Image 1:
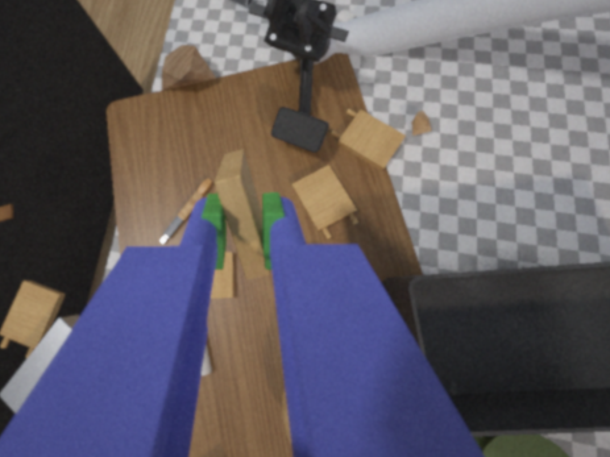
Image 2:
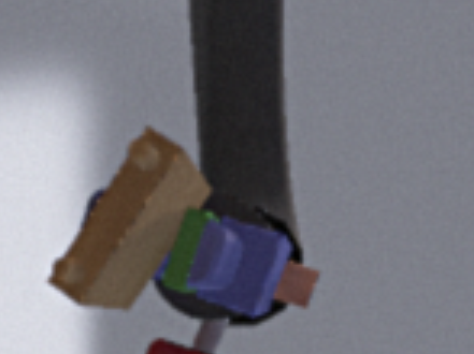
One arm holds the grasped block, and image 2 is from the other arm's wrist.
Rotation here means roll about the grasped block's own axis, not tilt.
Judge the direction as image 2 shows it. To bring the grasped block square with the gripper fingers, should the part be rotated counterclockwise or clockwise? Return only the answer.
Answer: counterclockwise
